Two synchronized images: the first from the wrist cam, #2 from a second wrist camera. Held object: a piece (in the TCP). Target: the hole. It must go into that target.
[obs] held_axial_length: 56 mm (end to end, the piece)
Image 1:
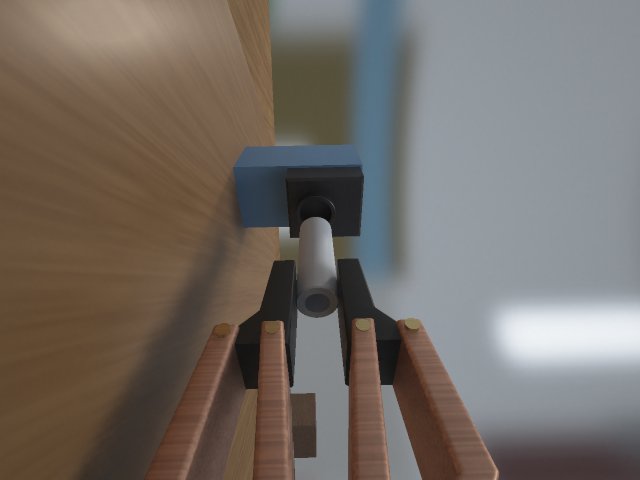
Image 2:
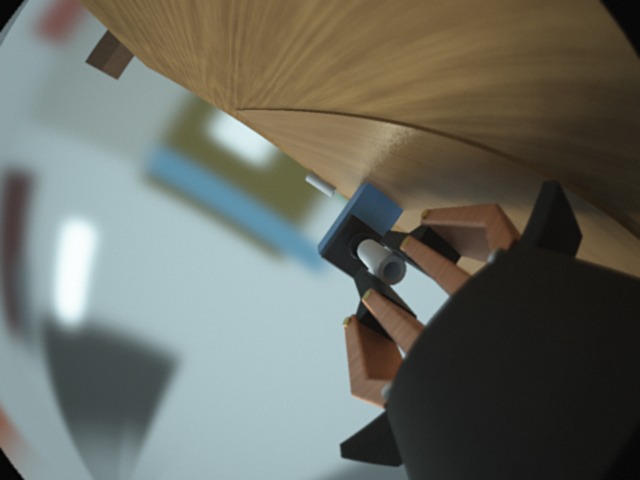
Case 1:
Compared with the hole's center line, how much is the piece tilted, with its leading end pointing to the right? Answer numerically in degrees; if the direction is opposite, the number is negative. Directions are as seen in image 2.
0
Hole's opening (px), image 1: (315, 214)
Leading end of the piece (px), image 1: (315, 230)
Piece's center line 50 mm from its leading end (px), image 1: (317, 292)
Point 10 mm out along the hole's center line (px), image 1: (316, 222)
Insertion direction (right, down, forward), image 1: [-0.02, -0.54, 0.84]
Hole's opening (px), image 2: (362, 246)
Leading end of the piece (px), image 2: (368, 250)
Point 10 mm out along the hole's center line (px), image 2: (365, 248)
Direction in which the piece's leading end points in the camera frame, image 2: [0.00, -0.15, 0.99]
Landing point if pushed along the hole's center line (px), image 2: (363, 246)
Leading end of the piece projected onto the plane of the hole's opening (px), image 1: (315, 214)
